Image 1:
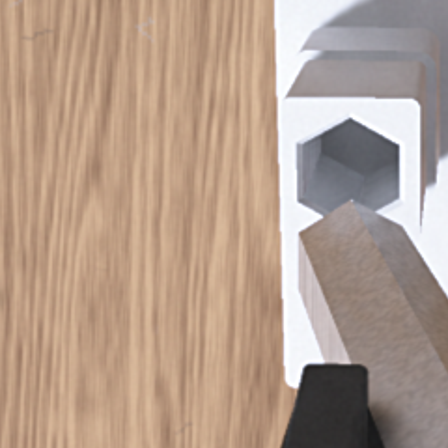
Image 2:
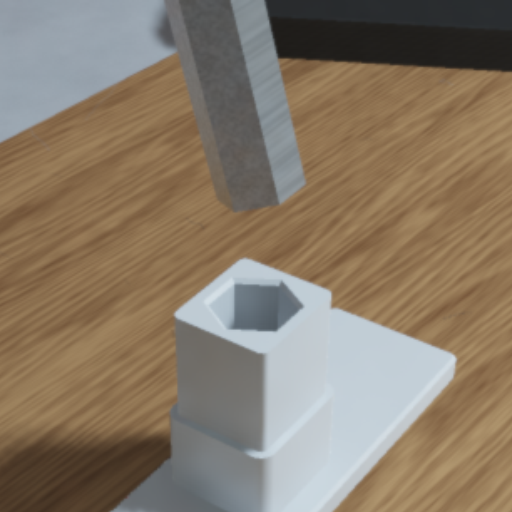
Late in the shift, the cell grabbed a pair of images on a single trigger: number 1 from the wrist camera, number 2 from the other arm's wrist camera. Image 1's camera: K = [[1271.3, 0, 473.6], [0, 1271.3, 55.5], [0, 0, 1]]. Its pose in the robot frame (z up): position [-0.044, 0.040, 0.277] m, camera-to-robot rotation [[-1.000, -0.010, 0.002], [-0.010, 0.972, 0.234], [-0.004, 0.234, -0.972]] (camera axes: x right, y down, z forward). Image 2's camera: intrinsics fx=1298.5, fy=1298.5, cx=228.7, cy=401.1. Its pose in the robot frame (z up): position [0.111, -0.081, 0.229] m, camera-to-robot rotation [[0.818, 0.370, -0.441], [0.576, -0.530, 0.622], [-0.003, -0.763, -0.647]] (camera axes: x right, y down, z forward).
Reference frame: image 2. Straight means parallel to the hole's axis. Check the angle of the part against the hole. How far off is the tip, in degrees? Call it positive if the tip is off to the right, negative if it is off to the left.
+14°
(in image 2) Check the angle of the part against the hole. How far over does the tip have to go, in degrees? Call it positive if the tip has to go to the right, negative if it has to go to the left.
-14°
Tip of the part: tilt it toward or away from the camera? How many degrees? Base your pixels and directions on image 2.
Away, 8°
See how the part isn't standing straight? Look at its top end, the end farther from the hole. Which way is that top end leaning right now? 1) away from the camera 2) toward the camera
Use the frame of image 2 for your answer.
1
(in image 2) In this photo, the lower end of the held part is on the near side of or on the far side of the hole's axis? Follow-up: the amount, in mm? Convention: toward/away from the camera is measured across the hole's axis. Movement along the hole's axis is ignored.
6.2 mm to the far side
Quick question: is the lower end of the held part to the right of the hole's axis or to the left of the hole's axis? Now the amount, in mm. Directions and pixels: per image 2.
1.3 mm right
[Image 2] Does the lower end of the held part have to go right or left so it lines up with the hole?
Left
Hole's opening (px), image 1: (350, 172)
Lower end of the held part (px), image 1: (350, 257)
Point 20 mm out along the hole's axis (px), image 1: (339, 212)
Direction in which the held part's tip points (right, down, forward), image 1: [-0.27, -0.21, 0.94]
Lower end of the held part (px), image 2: (261, 191)
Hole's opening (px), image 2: (253, 303)
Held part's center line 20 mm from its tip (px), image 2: (239, 104)
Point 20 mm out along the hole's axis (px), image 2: (254, 228)
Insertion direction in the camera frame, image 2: [0.00, 0.76, 0.65]
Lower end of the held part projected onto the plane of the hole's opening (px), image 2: (259, 287)
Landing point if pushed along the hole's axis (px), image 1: (364, 203)
